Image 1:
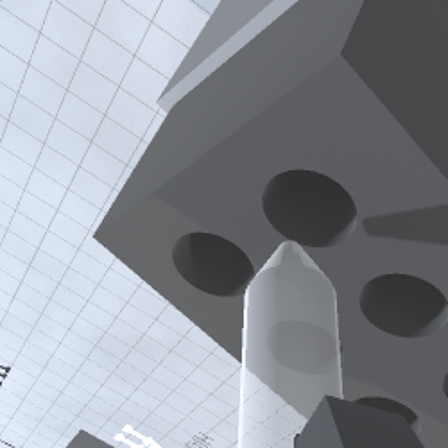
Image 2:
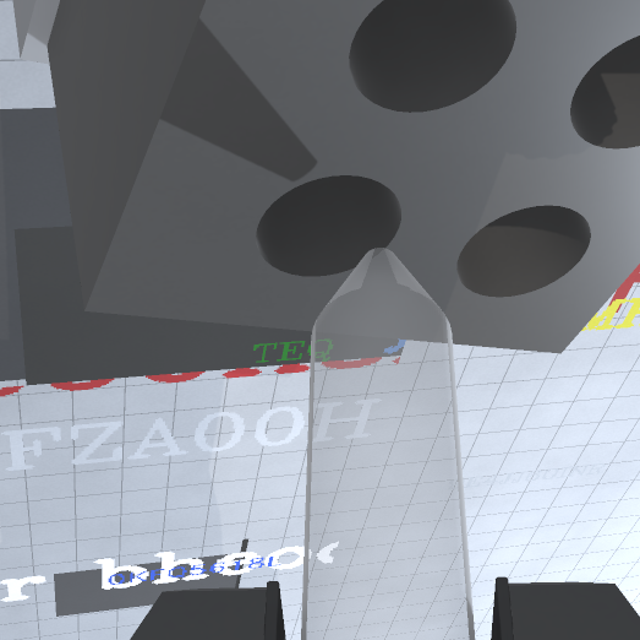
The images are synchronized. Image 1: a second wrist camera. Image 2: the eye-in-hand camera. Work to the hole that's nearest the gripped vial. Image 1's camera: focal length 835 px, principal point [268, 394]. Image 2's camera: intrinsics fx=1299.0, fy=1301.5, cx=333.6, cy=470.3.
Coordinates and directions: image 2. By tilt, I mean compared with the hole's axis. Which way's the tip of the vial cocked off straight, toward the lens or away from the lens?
Away
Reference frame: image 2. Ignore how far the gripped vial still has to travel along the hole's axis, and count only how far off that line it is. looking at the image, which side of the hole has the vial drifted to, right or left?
right
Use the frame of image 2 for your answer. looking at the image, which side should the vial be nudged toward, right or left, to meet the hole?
left
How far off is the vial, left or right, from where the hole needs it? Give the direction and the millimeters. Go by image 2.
4.1 mm right
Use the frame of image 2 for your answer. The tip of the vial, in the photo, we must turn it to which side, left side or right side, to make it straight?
left
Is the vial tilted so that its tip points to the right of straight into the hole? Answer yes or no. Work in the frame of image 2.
yes
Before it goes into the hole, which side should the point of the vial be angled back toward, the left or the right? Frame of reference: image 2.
It should be angled back toward the left.
